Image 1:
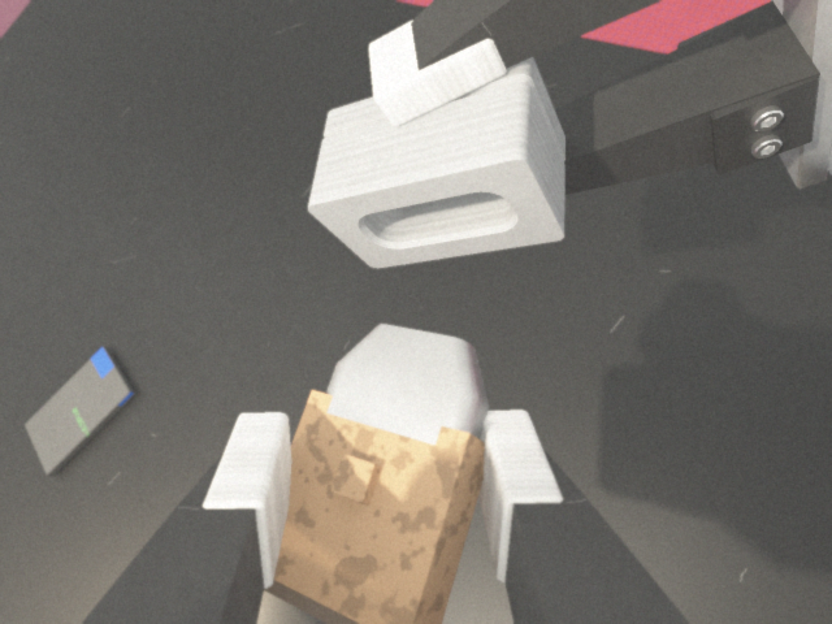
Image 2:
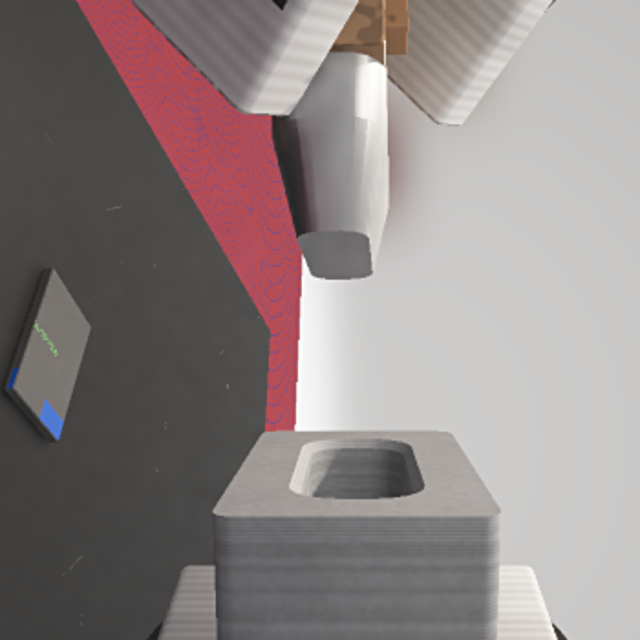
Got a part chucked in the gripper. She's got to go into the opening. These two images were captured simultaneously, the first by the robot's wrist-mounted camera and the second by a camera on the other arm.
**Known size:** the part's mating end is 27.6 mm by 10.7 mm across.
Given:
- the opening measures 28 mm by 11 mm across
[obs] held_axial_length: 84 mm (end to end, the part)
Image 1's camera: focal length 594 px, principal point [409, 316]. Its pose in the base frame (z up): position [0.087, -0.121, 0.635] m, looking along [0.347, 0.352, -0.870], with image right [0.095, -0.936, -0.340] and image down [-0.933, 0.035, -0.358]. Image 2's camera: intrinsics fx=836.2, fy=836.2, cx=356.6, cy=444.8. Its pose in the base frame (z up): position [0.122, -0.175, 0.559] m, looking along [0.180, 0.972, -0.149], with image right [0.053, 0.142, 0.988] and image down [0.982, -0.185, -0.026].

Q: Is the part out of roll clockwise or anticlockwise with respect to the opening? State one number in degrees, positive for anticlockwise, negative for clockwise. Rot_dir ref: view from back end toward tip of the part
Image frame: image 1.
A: -2.5
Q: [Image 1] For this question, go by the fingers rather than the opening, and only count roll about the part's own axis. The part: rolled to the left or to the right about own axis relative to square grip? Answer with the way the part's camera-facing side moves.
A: left
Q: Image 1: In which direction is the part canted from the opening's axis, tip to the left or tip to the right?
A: right
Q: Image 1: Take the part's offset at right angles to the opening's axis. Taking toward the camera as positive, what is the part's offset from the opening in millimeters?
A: -1.9 mm
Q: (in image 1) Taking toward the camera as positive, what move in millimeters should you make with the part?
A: 1.9 mm
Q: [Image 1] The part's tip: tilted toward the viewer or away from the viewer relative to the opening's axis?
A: toward
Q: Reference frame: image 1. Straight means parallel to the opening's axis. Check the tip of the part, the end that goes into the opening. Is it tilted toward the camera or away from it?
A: Toward the camera
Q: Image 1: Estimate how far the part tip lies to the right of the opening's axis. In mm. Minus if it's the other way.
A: 0.6
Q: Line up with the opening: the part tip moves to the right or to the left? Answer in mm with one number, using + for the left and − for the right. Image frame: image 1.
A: 0.6
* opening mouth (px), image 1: [435, 223]
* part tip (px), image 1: [425, 337]
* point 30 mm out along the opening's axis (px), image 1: [417, 380]
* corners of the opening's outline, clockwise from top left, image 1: [354, 220], [497, 191], [518, 226], [384, 249]
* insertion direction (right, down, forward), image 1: [0.11, -0.91, 0.39]
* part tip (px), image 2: [337, 257]
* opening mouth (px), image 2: [357, 464]
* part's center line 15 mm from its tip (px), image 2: [335, 115]
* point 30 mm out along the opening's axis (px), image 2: [357, 172]
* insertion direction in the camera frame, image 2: [0.00, 0.98, 0.19]
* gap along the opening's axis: 21.6 mm
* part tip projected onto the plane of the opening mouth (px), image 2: [338, 463]
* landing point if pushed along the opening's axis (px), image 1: [437, 229]
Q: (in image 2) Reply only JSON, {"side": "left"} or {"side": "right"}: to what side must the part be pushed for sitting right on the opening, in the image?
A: {"side": "right"}
